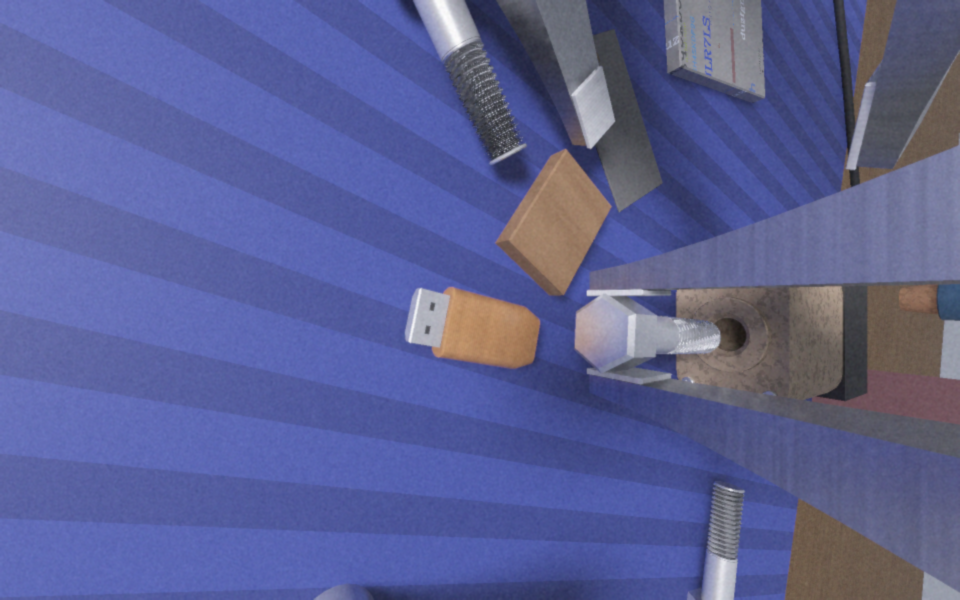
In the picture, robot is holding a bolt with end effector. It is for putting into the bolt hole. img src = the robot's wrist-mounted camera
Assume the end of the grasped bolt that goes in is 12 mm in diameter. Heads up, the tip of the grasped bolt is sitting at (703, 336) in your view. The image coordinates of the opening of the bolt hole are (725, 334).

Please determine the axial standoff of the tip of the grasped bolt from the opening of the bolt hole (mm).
15 mm

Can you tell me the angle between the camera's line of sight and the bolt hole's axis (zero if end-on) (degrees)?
27°

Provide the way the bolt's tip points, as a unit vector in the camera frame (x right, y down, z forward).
[0.80, 0.07, 0.60]

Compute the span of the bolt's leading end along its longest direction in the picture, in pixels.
34 px

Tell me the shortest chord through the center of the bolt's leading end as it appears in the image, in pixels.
32 px

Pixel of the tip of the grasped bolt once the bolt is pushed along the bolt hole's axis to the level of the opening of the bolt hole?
(725, 334)

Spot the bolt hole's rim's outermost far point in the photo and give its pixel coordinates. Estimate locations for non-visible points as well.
(708, 336)

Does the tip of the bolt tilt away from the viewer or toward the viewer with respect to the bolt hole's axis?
away

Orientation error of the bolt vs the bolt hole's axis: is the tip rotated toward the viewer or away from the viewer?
away

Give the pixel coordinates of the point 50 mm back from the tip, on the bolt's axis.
(622, 333)
